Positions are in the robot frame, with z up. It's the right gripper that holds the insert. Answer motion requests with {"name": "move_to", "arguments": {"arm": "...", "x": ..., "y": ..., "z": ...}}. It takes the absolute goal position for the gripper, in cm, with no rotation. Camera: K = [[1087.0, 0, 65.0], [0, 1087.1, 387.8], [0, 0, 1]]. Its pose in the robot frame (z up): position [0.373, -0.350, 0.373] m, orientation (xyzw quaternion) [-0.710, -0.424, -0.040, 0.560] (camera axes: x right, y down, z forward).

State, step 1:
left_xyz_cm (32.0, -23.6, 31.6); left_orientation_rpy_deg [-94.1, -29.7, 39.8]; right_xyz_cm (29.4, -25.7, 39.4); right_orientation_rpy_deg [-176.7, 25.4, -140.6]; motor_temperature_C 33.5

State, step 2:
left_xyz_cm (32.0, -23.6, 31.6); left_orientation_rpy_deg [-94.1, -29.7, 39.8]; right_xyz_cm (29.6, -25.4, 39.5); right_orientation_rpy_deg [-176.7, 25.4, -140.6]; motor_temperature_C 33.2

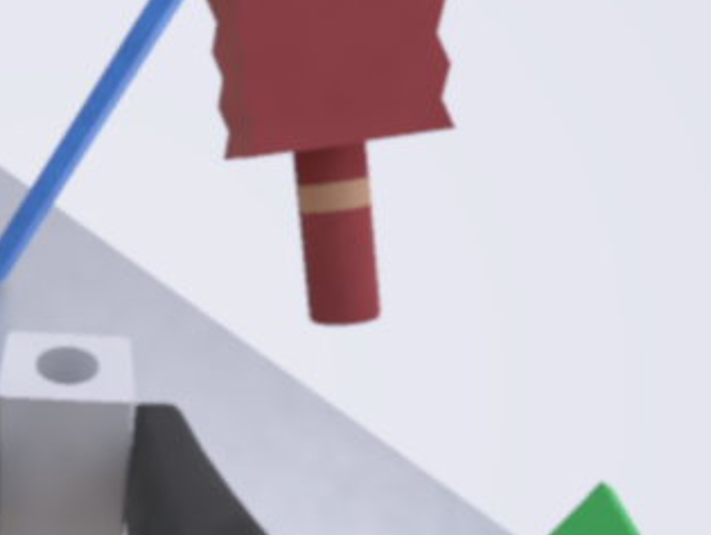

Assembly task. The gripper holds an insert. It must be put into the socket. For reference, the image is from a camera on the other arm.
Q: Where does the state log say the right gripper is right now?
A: (29.6, -25.4, 39.5)

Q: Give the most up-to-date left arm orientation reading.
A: [-94.1, -29.7, 39.8]

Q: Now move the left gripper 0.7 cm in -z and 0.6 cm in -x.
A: {"name": "move_to", "arguments": {"arm": "left", "x": 31.4, "y": -23.6, "z": 30.9}}

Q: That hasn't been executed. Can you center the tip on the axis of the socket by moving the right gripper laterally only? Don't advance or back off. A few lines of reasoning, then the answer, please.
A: Now at (29.6, -25.4, 39.5)
Move by (-2.6, -0.9, -1.5)
x: 29.6 - 2.6 = 27.0
y: -25.4 - 0.9 = -26.3
z: 39.5 - 1.5 = 38.0
Answer: {"name": "move_to", "arguments": {"arm": "right", "x": 27.0, "y": -26.3, "z": 38.0}}
